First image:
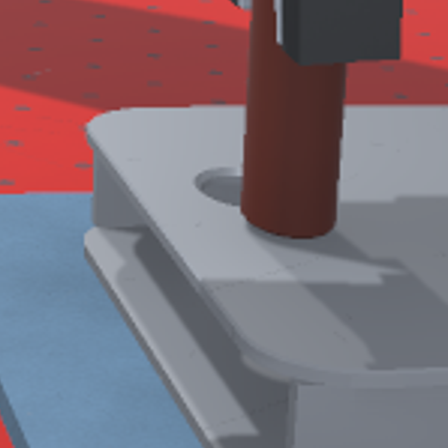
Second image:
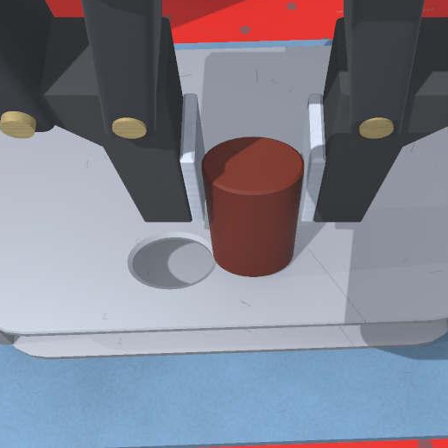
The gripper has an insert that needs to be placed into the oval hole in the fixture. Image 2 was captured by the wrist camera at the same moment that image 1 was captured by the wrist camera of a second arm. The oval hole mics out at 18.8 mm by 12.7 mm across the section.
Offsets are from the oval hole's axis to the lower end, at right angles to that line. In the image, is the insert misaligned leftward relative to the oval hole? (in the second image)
No

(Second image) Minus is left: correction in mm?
-18.8 mm

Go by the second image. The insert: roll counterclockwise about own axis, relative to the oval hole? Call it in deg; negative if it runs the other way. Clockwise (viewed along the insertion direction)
-2

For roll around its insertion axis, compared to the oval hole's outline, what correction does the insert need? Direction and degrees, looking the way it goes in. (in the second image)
Counterclockwise 2°
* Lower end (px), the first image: [287, 218]
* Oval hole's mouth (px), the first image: [246, 187]
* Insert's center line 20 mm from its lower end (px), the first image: [296, 73]
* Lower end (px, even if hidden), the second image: [253, 252]
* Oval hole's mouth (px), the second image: [172, 259]
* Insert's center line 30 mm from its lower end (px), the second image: [252, 187]
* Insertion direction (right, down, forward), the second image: [0.00, 0.47, 0.88]
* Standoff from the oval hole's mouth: 1.2 mm
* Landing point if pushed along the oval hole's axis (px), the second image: [253, 255]
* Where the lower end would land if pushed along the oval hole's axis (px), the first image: [287, 227]

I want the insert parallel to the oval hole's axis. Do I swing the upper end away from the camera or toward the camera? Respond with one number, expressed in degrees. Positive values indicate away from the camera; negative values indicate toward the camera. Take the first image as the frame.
0
